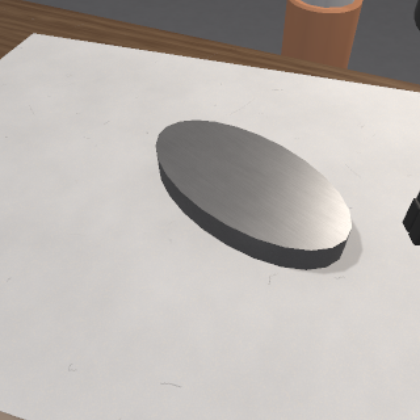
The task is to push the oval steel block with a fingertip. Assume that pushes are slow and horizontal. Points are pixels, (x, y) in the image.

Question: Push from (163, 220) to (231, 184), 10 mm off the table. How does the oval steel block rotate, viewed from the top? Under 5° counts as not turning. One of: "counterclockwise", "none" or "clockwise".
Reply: clockwise
